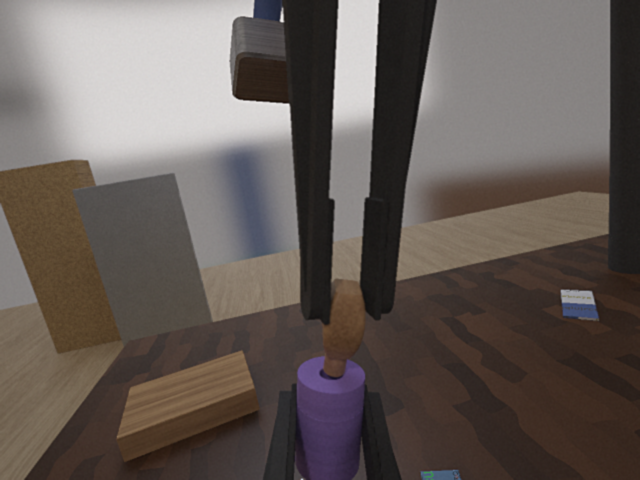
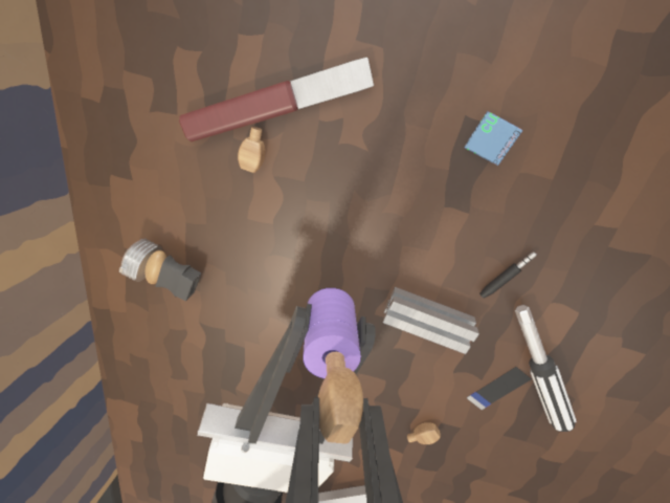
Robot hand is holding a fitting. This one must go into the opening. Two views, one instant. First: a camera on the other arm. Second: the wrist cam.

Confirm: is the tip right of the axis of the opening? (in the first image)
Yes

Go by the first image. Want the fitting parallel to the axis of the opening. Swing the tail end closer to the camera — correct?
No

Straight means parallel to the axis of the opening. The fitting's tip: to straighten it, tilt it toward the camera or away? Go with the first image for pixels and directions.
Toward, by 6°.

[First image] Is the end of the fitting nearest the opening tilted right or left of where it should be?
left

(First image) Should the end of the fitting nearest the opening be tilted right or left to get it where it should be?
right

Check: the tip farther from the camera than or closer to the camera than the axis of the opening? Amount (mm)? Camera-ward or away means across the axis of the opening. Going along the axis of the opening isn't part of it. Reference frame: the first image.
0.9 mm farther

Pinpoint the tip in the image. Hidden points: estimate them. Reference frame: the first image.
[333, 369]

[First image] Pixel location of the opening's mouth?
[331, 373]

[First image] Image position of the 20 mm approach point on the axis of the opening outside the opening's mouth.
[334, 310]

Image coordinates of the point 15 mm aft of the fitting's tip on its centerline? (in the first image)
[341, 326]

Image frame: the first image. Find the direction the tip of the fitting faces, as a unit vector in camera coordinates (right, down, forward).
[-0.13, 0.95, 0.29]

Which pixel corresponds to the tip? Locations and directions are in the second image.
[335, 357]

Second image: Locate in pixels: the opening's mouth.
[332, 357]

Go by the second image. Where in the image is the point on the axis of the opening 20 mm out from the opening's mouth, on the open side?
[333, 403]

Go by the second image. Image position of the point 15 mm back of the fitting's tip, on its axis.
[338, 395]

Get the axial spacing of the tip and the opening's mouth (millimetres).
0.6

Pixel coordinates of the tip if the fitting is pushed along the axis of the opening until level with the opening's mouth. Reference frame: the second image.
[335, 356]

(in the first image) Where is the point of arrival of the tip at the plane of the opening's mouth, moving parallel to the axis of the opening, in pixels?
[333, 371]
